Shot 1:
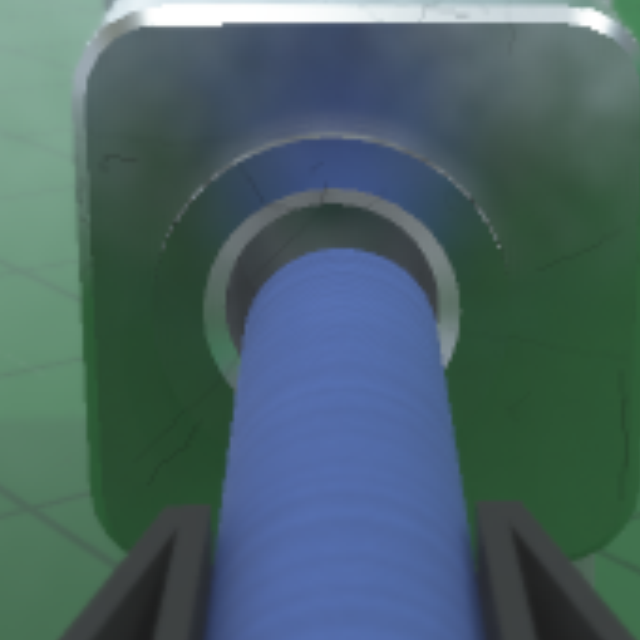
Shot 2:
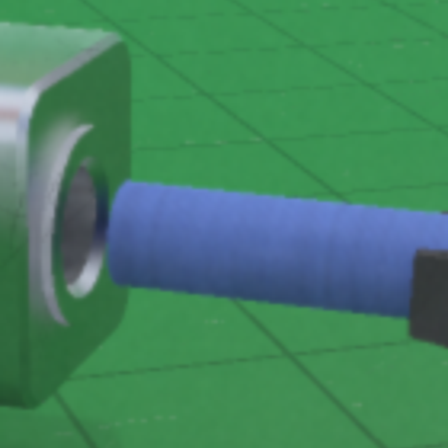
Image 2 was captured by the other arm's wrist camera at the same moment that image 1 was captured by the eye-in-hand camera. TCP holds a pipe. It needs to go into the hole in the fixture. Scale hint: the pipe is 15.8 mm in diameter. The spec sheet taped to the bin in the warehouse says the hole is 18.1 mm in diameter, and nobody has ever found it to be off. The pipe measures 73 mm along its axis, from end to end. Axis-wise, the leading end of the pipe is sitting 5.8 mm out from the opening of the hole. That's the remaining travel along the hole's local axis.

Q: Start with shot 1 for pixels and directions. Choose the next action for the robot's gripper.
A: It's lined up and straight, so slide it straight in.
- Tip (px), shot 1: (341, 341)
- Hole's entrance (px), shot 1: (332, 313)
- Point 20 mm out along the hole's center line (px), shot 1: (331, 393)
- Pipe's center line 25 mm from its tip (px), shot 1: (342, 454)
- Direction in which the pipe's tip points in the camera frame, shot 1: [-0.06, -0.29, 0.95]
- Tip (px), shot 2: (123, 233)
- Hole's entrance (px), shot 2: (86, 226)
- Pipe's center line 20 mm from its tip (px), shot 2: (251, 247)
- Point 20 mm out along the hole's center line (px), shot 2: (212, 240)
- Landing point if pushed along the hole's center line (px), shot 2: (87, 229)
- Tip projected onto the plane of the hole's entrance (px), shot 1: (341, 320)
